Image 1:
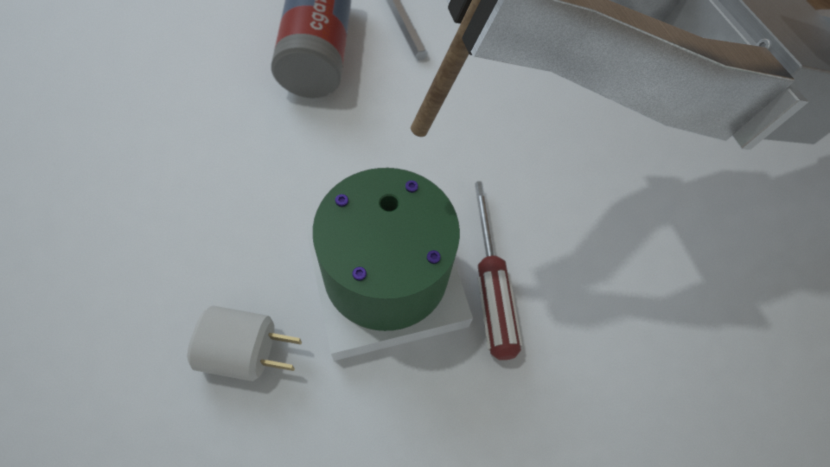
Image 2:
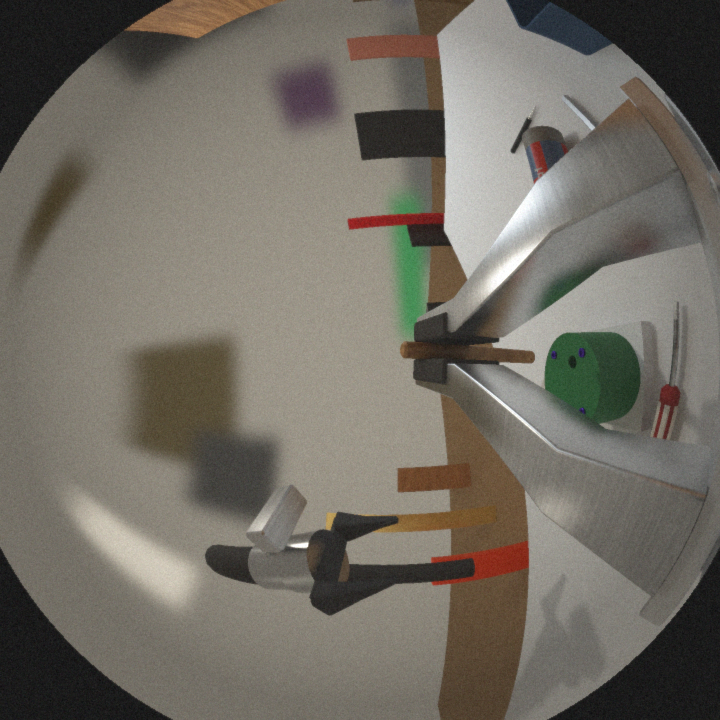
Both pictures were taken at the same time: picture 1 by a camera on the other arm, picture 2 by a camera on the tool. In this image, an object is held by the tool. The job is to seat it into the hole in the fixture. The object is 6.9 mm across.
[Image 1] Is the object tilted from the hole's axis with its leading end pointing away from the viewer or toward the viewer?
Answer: toward

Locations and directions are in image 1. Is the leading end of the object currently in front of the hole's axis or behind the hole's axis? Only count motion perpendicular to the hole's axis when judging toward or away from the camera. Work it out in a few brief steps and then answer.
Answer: Image 1: leading end at (417,132), hole at (389,202)
Image 2: leading end at (531,357), hole at (572,362)
Let g be the gap along the axis, d the offset away from image 1's camera, and s the offset to the right in image 1
s ≈ 10.0 mm
In image 1 it looks 27.1 mm out along the axis: 0.51 g + 0.86 d - 0.04 s = 27.1
In image 2 it looks 23.1 mm out along the axis: 0.76 g - 0.21 d - 0.61 s = 23.1
Solving: g = 40.6 mm, d = 7.9 mm
Answer: behind

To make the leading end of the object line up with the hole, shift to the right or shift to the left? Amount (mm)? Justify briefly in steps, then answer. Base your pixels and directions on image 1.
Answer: Leading end at (417,132), hole at (389,202)
Gap along the axis ≈ 40.5 mm
Pushed straight in, it lands at (412,188)
Its miss has a component of 22.5 px to the right
Scale that way ≈ 2.25 px/mm
Offset = 22.5 / 2.25 = 10.0 mm
Answer: left, 10.0 mm

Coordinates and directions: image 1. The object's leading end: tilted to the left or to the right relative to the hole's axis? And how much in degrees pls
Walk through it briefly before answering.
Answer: Leading end at (417,132)
30 mm back along its center line: (449,69)
If it were straight, that would be at (423,75)
The difference has a component of 26.7 px to the right
At about 2.99 px/mm, that's 26.7 / 2.99 = 8.9 mm
Its back end leans asin(8.9 / 30) = 17° that way, so its leading end points to the left
Answer: left, 17 degrees
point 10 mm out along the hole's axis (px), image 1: (389,190)
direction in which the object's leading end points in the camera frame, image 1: [-0.35, 0.56, 0.75]
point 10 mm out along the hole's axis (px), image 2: (561,363)
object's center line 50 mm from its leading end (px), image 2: (459,352)
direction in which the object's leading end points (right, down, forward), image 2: [0.98, 0.03, 0.20]
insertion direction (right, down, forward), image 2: [0.99, -0.05, -0.13]
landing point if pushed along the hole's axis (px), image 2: (583,354)
